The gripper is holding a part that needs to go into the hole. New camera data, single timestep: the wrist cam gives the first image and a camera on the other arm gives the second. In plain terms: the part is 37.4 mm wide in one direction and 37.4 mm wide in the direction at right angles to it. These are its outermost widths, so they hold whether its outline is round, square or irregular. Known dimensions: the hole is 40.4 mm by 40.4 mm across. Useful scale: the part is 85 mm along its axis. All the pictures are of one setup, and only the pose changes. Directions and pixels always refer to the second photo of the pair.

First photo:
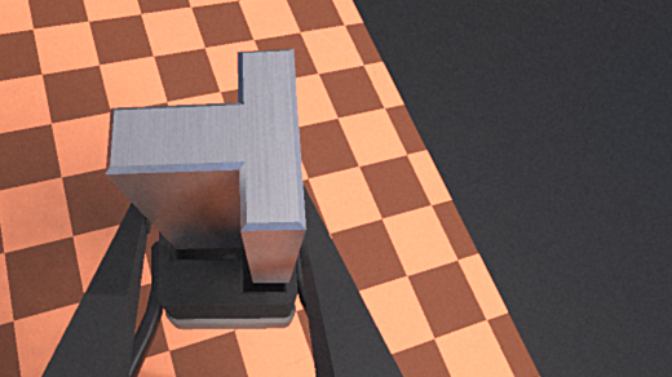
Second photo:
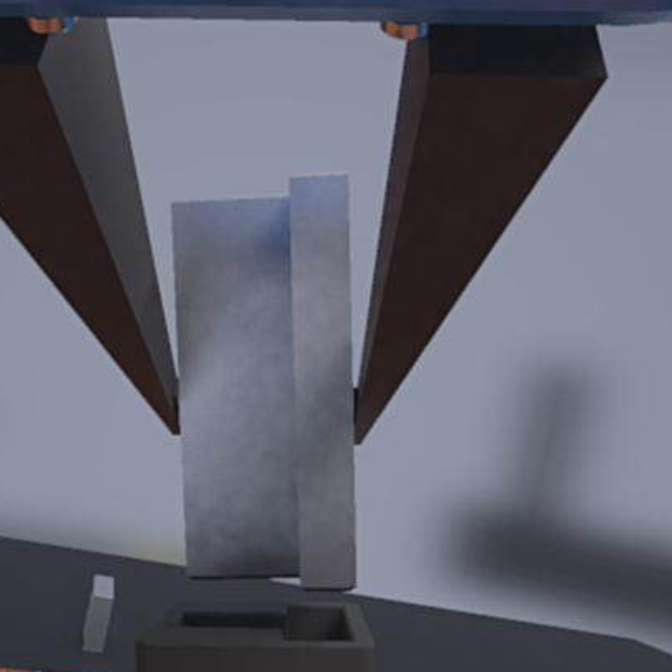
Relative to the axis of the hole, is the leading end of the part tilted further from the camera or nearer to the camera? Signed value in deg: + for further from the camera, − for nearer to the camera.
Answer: 6
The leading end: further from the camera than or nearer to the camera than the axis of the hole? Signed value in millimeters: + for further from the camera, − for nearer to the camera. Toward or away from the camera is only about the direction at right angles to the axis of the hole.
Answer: -1
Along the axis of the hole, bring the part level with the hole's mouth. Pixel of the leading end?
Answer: (270, 620)

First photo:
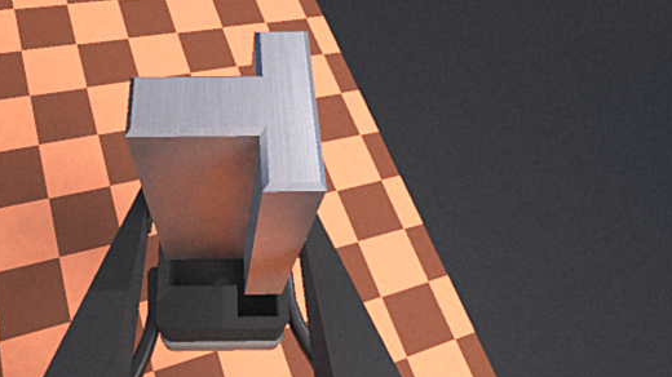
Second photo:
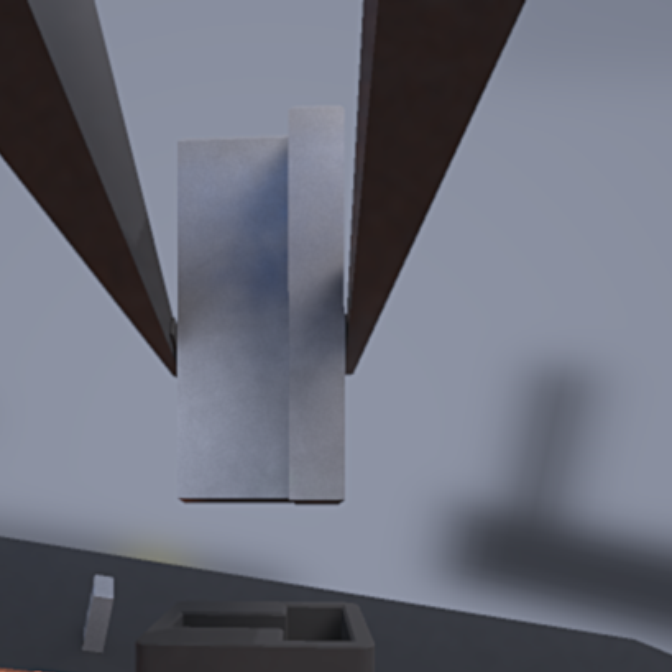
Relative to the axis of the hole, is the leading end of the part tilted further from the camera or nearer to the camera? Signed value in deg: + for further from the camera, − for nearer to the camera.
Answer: 0
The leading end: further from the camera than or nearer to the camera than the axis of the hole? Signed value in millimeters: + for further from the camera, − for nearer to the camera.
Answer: 0
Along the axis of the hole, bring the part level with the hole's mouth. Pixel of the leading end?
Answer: (261, 619)

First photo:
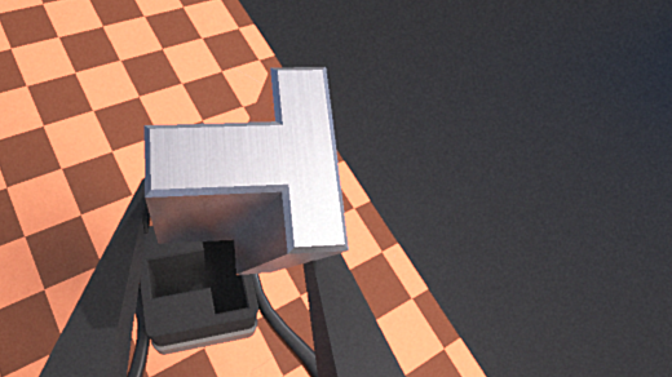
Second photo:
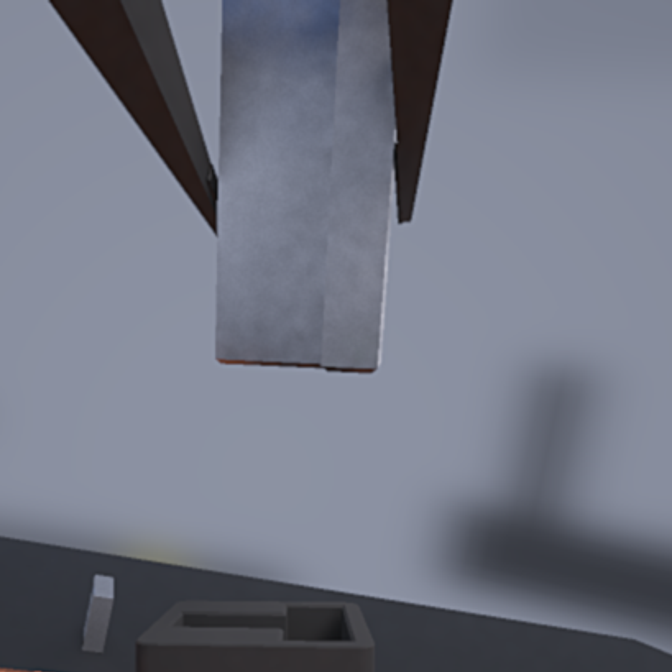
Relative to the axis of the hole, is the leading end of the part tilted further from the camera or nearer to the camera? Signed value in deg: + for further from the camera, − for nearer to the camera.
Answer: 13
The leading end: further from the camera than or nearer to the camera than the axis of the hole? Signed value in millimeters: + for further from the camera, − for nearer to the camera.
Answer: -1
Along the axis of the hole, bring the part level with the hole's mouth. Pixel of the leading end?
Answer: (299, 620)

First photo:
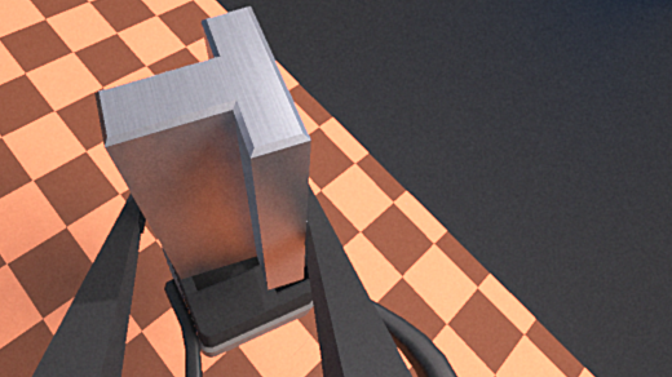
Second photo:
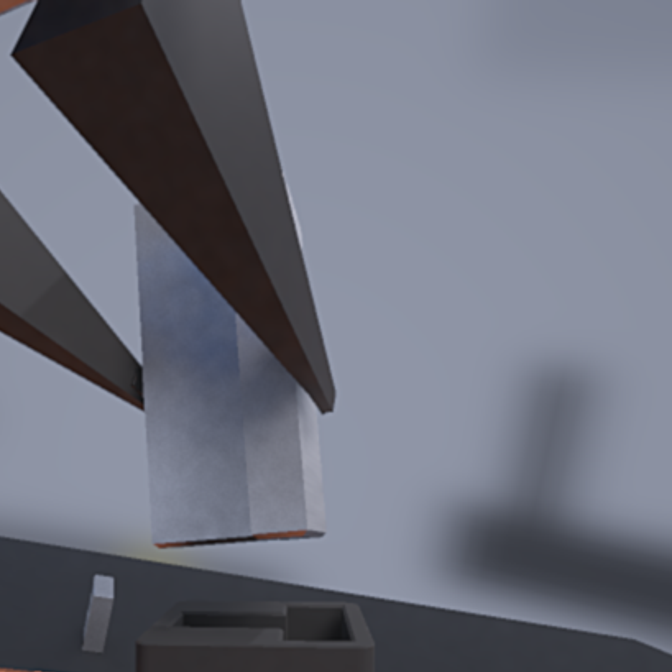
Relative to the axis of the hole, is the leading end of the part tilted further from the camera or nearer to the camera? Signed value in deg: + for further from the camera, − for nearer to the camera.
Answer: -6
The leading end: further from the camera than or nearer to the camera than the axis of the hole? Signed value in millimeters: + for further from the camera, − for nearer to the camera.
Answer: -2
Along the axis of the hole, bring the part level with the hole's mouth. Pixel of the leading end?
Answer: (239, 621)
